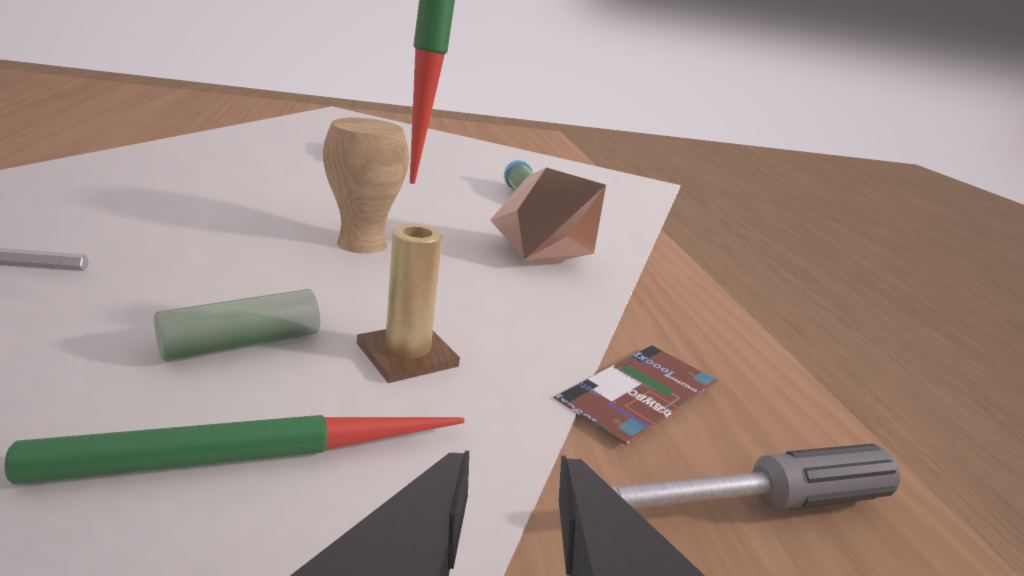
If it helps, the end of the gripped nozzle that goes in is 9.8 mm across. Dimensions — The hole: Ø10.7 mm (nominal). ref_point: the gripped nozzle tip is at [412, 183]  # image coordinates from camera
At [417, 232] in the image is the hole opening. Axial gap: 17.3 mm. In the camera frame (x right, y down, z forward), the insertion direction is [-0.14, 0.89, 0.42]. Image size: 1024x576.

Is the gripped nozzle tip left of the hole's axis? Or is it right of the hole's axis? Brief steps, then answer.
Tip at [412, 183], hole at [417, 232]
Gap along the axis ≈ 17.3 mm
Pushed straight in, it lands at [408, 229]
Its miss has a component of 9.4 px left
Scale that way ≈ 2.8 px/mm
Offset = 9.4 / 2.8 = 3.4 mm
Final answer: left
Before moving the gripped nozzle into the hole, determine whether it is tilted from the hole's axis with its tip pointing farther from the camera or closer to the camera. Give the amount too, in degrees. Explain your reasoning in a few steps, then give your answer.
If it were straight, the gripped nozzle would be seen about 73° from end-on
It's seen about 80° from end-on
Its back end leans 80 - 73 = 7° farther from the camera, so its tip points closer to the camera
Final answer: closer, 7°
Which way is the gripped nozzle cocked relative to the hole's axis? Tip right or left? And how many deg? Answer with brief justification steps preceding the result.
Tip at [412, 183]
50 mm back along its center line: [432, 32]
If it were straight, that would be at [424, 31]
The difference has a component of 8.6 px right
At about 3.15 px/mm, that's 8.6 / 3.15 = 2.7 mm
Its back end leans asin(2.7 / 50) = 3° that way, so its tip points left
Final answer: left, 3°
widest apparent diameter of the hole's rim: 30 px
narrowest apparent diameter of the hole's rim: 11 px
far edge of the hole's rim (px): [418, 226]
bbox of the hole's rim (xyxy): [402, 226, 432, 237]
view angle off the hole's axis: 69°
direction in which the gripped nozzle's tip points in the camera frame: [-0.18, 0.93, 0.30]
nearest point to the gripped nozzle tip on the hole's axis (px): [421, 186]
